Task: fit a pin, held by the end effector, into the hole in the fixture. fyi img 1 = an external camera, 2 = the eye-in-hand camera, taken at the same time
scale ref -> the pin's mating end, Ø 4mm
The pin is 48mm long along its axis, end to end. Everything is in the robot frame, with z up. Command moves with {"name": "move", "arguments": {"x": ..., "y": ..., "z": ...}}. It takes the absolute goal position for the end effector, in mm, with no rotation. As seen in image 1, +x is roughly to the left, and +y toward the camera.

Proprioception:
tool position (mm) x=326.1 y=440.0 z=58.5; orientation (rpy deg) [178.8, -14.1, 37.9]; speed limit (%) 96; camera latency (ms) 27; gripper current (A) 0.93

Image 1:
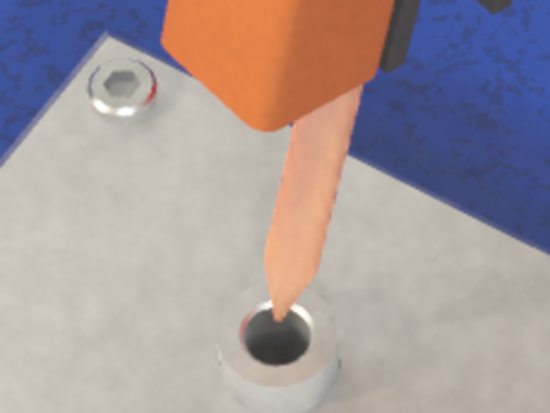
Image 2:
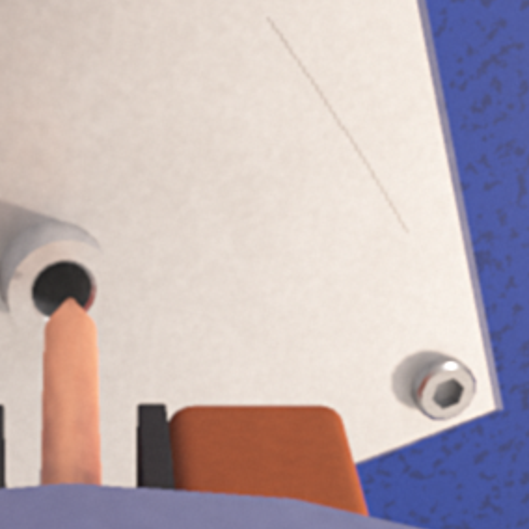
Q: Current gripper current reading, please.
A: 0.93 A

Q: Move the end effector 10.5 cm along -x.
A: {"name": "move", "arguments": {"x": 221.1, "y": 440.0, "z": 58.5}}

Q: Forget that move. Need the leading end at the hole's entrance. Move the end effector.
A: {"name": "move", "arguments": {"x": 326.2, "y": 439.8, "z": 56.1}}
